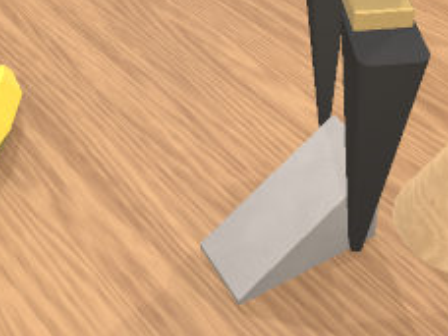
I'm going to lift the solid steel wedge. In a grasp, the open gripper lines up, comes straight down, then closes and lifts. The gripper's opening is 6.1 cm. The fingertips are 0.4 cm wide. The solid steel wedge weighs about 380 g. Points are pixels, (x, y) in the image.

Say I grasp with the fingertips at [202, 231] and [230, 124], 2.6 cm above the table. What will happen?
The fingers miss it, and close on air.
